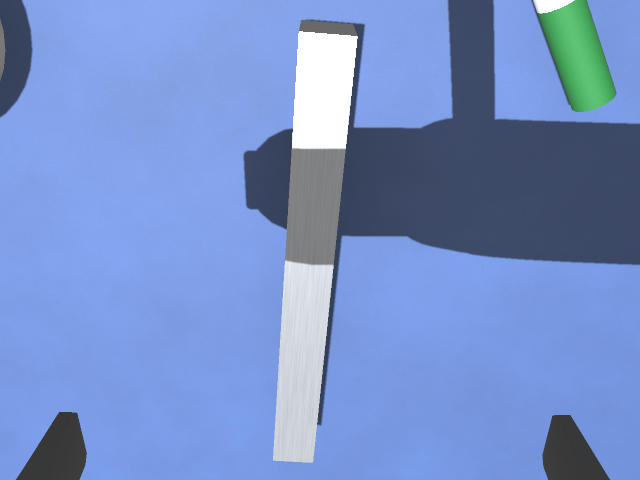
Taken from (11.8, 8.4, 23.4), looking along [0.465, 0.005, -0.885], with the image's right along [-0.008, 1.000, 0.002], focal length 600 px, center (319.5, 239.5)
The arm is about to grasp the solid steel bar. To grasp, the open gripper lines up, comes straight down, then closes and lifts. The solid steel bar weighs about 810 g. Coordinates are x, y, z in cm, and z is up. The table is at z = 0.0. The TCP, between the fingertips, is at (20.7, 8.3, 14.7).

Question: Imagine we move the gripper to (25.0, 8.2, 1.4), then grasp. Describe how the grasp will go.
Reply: It's held firmly, and lifts cleanly.

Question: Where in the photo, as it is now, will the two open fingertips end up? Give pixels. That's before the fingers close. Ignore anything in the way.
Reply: (204, 273) and (420, 274)

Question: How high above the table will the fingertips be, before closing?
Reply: 1.4 cm

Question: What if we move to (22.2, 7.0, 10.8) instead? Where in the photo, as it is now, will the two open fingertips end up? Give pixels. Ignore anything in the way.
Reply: (90, 362) and (435, 364)
